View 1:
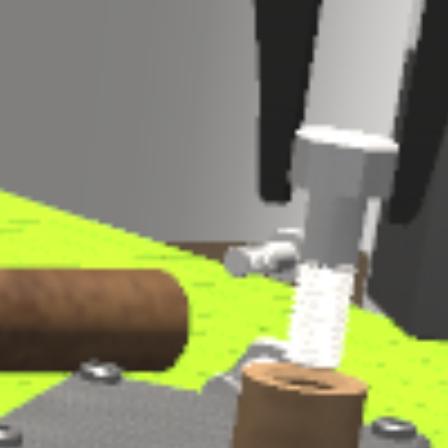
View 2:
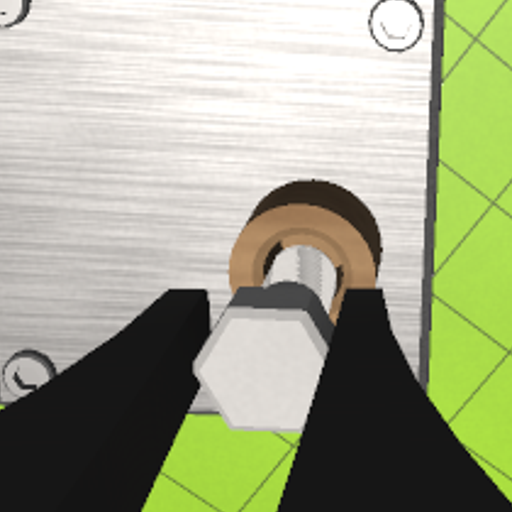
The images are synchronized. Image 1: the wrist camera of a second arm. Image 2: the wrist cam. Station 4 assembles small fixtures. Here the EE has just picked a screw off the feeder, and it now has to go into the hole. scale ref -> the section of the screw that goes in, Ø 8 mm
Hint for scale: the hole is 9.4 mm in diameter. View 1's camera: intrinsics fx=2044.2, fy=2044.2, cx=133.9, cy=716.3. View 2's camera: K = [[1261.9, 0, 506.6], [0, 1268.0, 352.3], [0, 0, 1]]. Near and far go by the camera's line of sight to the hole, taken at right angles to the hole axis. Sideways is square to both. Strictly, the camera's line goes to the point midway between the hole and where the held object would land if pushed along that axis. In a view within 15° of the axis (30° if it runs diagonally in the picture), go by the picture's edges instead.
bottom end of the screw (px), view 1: (311, 363)
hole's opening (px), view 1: (305, 378)
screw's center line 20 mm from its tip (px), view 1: (336, 213)
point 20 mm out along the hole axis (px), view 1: (329, 229)
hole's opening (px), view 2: (302, 275)
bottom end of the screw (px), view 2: (304, 276)
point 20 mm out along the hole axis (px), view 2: (279, 335)
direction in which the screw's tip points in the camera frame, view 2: [-0.03, -0.36, 0.93]
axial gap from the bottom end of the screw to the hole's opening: 2 mm
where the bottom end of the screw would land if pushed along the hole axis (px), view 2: (306, 271)
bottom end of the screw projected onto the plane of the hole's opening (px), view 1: (309, 377)

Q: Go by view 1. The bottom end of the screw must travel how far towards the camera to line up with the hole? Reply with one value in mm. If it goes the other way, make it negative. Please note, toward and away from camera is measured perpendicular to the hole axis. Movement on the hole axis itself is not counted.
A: 0

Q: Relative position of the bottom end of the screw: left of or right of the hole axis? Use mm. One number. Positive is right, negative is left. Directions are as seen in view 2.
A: 0
